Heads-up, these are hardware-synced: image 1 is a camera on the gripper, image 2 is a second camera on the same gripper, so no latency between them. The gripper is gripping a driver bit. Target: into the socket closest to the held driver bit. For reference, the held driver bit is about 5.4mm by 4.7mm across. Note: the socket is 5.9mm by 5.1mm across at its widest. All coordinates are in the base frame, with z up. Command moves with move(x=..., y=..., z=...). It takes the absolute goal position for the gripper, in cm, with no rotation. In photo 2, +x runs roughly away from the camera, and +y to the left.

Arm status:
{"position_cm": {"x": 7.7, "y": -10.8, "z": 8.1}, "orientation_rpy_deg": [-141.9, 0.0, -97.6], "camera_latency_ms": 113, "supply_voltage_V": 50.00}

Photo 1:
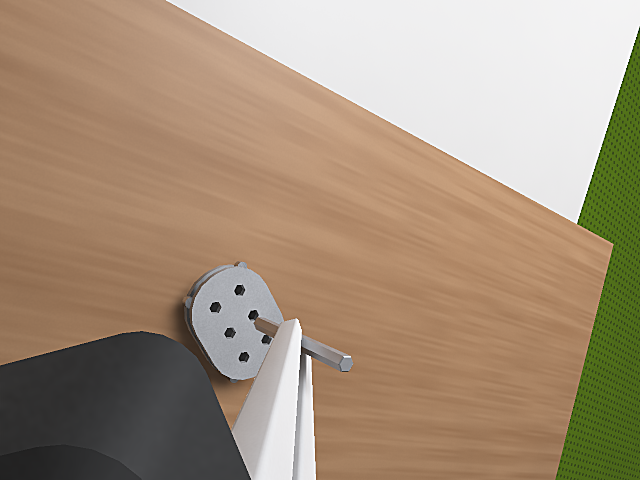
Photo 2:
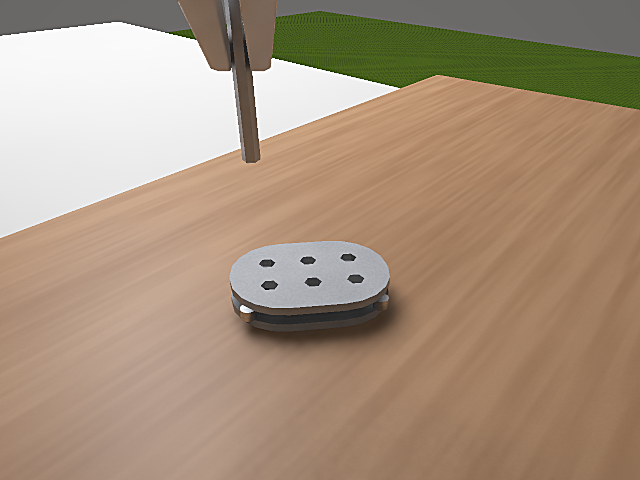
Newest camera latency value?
113 ms

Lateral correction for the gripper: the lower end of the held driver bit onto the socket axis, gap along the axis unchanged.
move(x=7.7, y=-11.1, z=8.1)

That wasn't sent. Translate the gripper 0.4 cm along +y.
move(x=7.7, y=-10.4, z=8.1)
